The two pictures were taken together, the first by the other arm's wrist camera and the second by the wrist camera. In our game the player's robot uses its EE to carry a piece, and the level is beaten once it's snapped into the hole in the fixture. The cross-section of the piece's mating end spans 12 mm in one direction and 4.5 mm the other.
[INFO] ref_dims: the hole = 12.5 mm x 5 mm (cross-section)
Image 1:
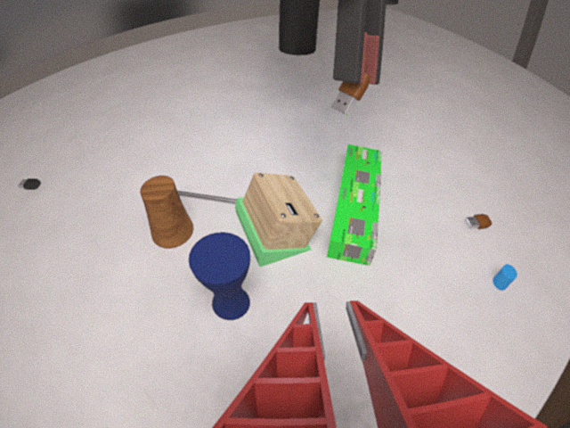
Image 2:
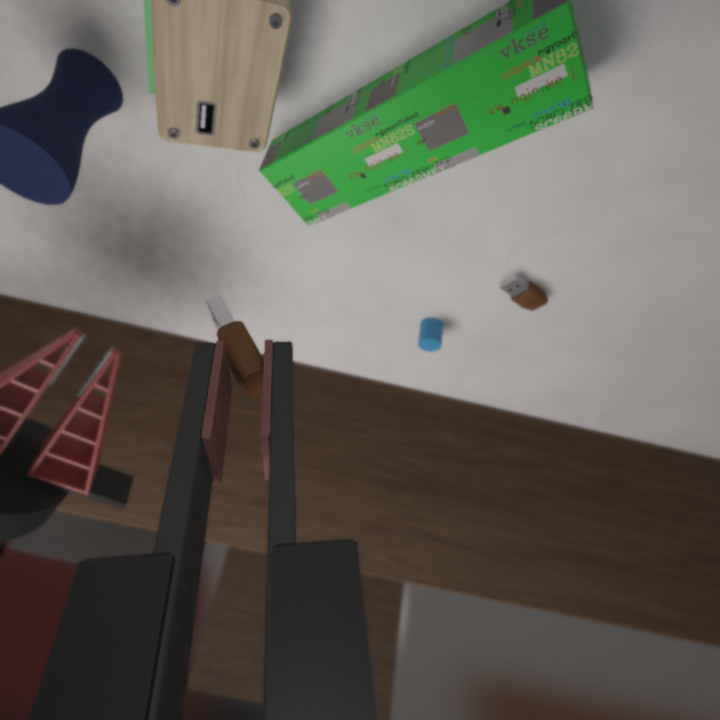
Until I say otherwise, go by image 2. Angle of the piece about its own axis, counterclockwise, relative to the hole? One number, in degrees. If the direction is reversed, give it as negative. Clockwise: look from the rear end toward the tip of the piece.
13
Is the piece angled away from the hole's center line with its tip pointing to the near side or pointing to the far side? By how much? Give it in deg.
11° to the far side
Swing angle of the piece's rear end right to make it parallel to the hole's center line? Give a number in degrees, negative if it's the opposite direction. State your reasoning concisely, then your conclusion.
Tip at [217, 310]
20 mm back along its center line: [243, 359]
If it were straight, that would be at [224, 370]
The difference has a component of 20.9 px right
At about 3.64 px/mm, that's 20.9 / 3.64 = 5.7 mm
Its rear end leans asin(5.7 / 20) = 17° that way, so its tip points left
Answer: -17
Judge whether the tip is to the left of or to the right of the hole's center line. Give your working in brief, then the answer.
Tip at [217, 310], hole at [206, 118]
Gap along the axis ≈ 83.3 mm
Pushed straight in, it lands at [195, 117]
Its miss has a component of 10.4 px left
Scale that way ≈ 2.8 px/mm
Offset = 10.4 / 2.8 = 3.7 mm
Answer: left
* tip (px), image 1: [339, 111]
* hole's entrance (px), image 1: [291, 208]
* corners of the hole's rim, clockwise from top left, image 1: [285, 203], [291, 203], [297, 214], [292, 214]
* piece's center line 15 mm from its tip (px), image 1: [350, 91]
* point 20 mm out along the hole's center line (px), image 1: [302, 188]
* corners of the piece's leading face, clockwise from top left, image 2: [205, 300], [220, 294], [227, 319], [214, 325]
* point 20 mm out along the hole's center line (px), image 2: [210, 158]
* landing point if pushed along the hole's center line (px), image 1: [287, 208]
